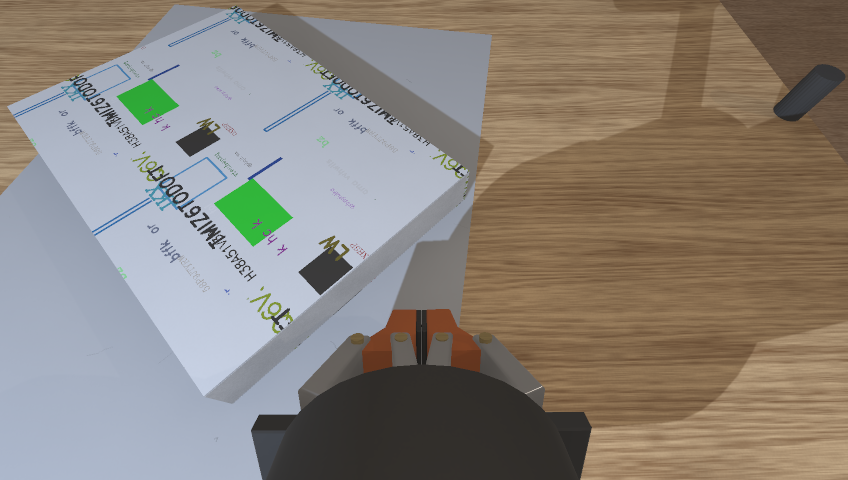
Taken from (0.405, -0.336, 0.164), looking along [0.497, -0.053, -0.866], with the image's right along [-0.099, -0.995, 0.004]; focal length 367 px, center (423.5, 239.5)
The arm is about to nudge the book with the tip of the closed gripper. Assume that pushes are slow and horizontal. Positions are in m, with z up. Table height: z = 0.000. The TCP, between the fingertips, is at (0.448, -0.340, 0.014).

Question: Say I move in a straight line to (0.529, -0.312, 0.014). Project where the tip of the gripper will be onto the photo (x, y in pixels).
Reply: (354, 183)

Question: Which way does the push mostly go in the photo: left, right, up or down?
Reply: up

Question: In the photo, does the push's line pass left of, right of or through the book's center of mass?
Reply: Right of it

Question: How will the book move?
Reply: It slides, and turns counterclockwise by about 10° (seen from above).
